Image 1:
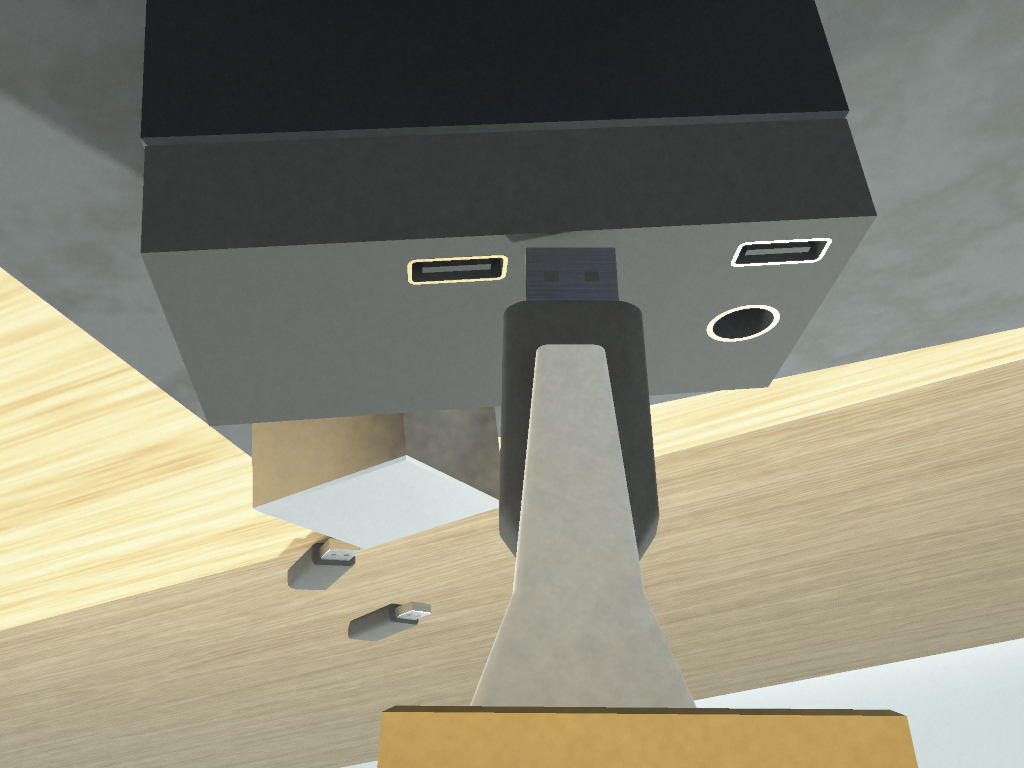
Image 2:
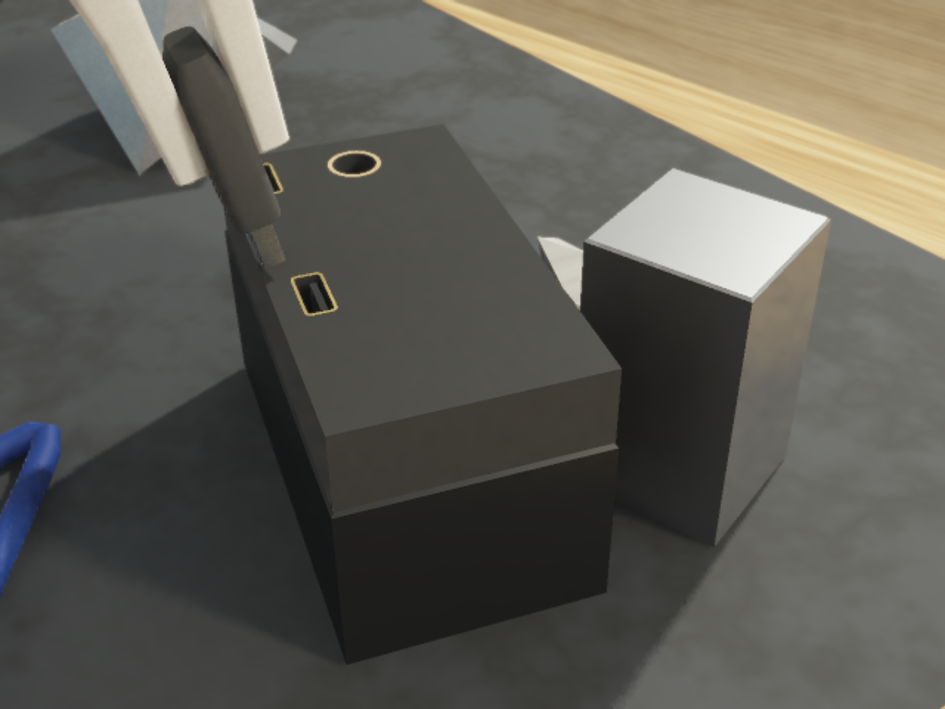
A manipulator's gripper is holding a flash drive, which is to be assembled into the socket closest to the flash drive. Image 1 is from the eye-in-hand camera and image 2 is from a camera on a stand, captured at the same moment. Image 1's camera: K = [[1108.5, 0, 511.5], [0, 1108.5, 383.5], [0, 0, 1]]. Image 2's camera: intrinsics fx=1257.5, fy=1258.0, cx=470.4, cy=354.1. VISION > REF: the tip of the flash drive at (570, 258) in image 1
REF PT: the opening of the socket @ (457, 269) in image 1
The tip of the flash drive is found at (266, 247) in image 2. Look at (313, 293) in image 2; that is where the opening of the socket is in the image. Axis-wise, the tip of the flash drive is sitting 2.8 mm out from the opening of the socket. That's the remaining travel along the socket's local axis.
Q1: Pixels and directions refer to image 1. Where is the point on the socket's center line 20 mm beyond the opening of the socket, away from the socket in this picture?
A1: (471, 398)
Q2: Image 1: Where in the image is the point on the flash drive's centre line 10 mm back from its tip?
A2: (571, 312)
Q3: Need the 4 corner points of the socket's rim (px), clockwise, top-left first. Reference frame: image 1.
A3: (411, 262), (504, 257), (501, 277), (412, 282)
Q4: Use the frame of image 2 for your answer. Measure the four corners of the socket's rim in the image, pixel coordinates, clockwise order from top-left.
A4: (292, 278), (318, 273), (335, 309), (308, 314)
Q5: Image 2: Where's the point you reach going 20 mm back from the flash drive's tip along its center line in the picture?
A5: (235, 171)
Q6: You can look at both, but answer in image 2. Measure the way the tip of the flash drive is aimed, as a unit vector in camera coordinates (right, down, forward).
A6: [0.16, 0.65, 0.75]
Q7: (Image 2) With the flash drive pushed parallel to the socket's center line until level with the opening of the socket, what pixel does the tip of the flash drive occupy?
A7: (268, 259)
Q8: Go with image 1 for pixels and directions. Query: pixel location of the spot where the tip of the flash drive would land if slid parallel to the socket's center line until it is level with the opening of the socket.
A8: (567, 241)
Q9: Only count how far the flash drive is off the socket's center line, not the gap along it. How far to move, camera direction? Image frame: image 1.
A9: 3.4 mm away from the camera.
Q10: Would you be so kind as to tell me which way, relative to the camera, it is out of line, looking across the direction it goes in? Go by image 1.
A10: Toward the camera
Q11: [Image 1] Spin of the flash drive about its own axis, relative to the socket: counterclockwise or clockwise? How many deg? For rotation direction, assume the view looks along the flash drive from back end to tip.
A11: counterclockwise, 4.2°
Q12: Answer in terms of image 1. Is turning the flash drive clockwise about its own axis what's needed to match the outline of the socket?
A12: yes
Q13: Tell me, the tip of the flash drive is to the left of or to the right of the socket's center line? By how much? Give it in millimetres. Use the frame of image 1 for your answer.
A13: right, 15.5 mm
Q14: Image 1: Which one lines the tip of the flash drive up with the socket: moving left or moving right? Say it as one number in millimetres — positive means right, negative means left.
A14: -15.5
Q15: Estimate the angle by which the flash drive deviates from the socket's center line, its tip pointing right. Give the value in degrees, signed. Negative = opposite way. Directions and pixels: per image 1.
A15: 6.0
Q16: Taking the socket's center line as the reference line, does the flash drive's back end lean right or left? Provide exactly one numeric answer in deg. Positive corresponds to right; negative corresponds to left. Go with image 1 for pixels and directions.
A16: -6.0
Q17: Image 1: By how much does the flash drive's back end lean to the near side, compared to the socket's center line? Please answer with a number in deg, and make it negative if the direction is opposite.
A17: 13.6
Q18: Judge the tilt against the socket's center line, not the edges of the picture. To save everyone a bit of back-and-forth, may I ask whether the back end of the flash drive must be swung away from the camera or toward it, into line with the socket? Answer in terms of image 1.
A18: Away
